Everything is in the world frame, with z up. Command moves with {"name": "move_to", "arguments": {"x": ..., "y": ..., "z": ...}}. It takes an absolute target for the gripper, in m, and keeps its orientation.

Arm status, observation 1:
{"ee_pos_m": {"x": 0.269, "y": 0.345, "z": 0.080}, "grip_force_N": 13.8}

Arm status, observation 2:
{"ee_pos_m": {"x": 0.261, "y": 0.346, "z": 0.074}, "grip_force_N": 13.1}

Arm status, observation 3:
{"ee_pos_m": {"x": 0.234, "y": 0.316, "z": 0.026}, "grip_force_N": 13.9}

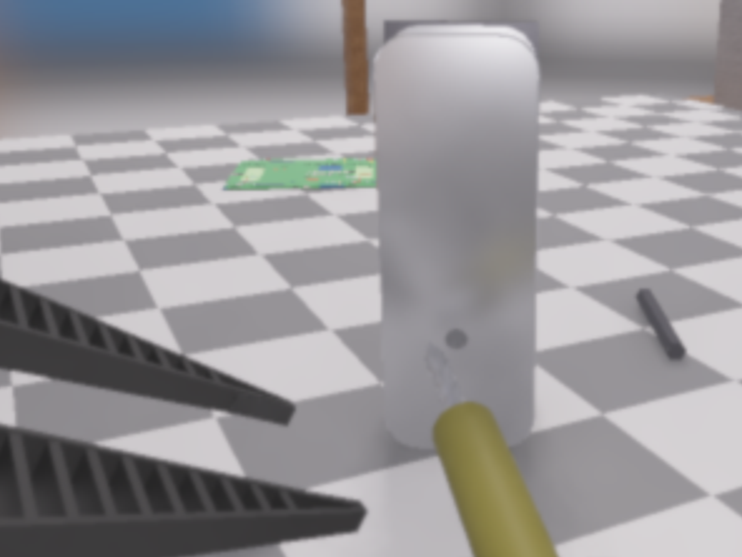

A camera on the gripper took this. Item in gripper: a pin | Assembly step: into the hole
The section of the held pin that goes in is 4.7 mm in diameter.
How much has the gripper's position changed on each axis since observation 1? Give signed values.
{"x": -0.035, "y": -0.029, "z": -0.054}

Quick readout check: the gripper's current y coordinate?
0.316 m

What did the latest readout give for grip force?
13.9 N
